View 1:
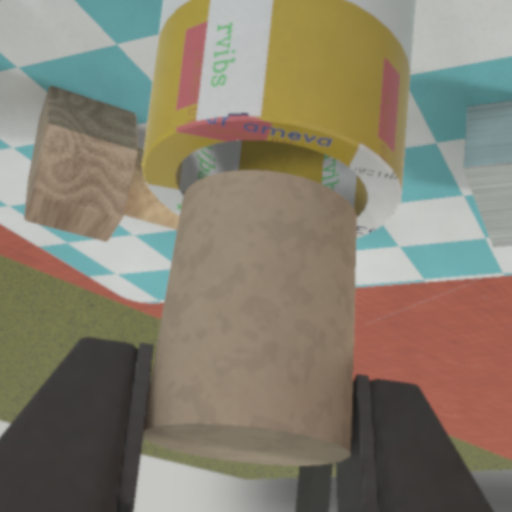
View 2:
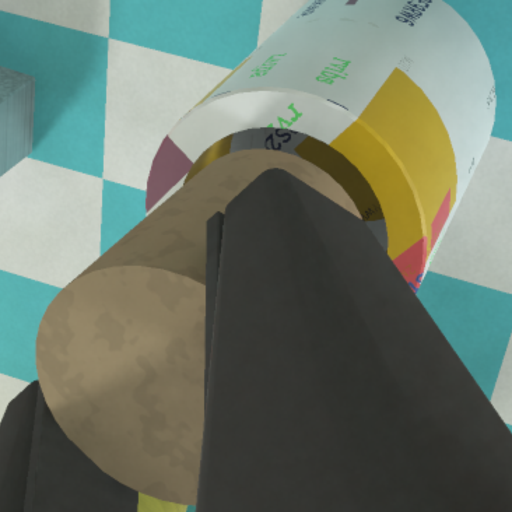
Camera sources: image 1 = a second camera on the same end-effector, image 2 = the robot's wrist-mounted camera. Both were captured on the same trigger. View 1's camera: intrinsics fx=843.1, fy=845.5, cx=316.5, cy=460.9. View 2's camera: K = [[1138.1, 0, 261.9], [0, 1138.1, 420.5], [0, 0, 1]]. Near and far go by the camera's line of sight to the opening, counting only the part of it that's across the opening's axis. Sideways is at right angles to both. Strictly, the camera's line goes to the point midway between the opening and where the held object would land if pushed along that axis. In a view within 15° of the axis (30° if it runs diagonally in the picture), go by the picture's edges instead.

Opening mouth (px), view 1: (272, 192)
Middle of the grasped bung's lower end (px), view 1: (270, 214)
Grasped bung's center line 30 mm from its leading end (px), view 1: (250, 408)
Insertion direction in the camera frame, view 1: [0.09, -0.98, 0.17]
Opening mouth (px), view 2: (280, 233)
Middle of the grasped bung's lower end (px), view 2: (271, 246)
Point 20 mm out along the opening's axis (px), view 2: (227, 306)
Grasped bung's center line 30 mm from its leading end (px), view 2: (182, 365)
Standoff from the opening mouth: 4 mm
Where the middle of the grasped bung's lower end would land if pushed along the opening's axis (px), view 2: (280, 234)
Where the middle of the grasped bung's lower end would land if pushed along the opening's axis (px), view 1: (272, 192)
